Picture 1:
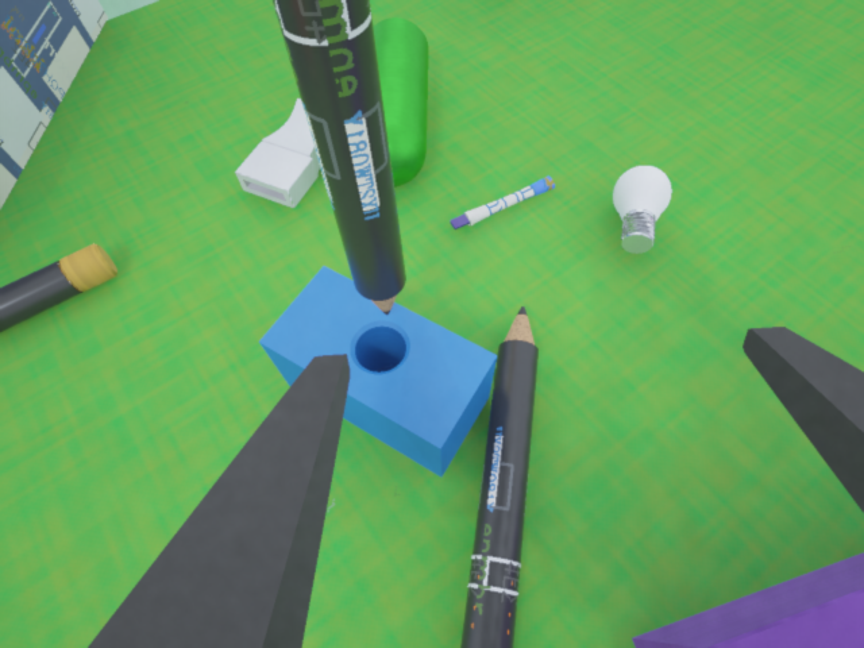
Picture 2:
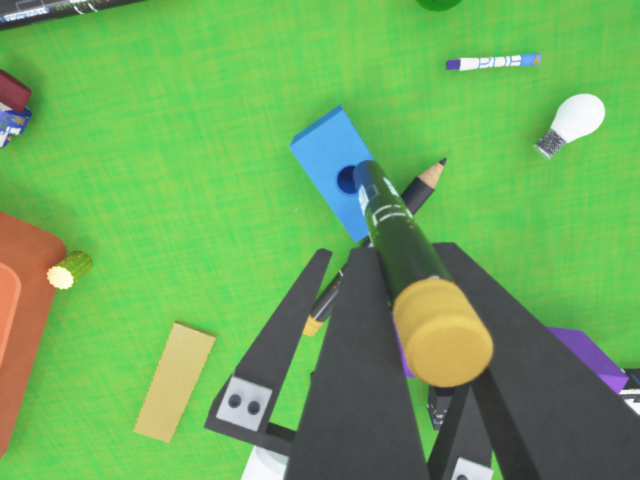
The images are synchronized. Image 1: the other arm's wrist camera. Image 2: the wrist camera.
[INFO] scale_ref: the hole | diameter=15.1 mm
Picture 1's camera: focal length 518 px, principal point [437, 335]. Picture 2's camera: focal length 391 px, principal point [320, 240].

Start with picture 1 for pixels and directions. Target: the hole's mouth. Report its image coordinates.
[380, 346]
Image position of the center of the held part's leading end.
[387, 313]
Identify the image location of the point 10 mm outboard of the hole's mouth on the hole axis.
[376, 330]
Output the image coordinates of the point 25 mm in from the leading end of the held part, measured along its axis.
[376, 260]
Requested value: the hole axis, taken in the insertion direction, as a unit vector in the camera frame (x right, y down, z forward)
[0.02, 0.47, 0.88]
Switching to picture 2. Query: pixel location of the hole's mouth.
[351, 180]
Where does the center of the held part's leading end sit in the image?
[364, 167]
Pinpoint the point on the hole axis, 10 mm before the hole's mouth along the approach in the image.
[353, 186]
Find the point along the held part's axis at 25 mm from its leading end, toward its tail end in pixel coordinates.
[369, 179]
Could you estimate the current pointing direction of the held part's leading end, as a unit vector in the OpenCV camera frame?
[0.01, -0.38, 0.92]
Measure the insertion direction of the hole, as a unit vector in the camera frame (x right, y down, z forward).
[0.01, -0.40, 0.92]
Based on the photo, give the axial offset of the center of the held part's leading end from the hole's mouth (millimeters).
3.2 mm
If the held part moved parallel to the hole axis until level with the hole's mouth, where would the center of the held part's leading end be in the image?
[363, 165]
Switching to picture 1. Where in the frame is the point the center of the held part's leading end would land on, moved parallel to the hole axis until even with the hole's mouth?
[388, 318]
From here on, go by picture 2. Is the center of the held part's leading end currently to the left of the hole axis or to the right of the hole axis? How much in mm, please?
right, 5.8 mm
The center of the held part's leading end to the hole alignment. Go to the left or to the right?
left
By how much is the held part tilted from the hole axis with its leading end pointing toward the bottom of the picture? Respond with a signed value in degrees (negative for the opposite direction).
1
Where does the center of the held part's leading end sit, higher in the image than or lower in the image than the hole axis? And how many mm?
higher, 7.7 mm
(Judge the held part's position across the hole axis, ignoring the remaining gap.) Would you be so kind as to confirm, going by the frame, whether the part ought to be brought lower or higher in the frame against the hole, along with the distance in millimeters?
Lower, 7.7 mm
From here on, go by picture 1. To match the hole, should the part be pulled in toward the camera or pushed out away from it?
Pulled in
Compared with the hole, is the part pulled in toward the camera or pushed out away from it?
Pushed out
